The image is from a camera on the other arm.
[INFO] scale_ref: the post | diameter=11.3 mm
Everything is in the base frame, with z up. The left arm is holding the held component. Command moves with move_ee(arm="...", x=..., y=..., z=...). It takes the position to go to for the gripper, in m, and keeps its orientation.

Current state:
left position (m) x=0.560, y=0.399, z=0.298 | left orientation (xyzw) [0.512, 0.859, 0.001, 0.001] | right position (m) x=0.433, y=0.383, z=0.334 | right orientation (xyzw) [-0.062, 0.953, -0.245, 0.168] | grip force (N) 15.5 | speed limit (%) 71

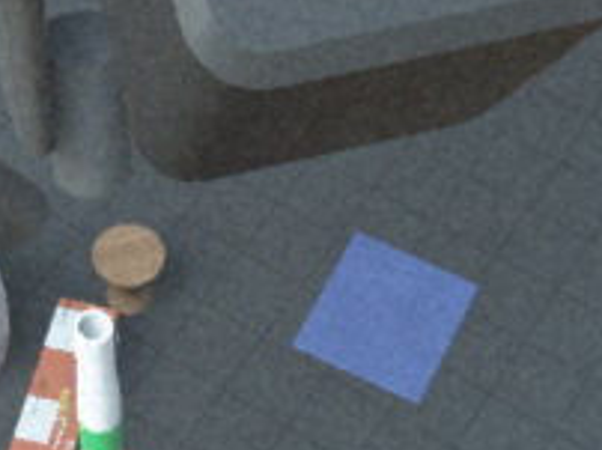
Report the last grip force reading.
15.5 N

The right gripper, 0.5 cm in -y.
move_ee(arm="right", x=0.433, y=0.378, z=0.334)

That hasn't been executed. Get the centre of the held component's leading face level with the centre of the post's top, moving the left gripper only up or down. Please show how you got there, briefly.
Now at x=0.560, y=0.399, z=0.298
Move by x=0.000, y=0.000, z=-0.070
x: 0.560 + 0.000 = 0.560
y: 0.399 + 0.000 = 0.399
z: 0.298 - 0.070 = 0.228
Answer: move_ee(arm="left", x=0.560, y=0.399, z=0.228)
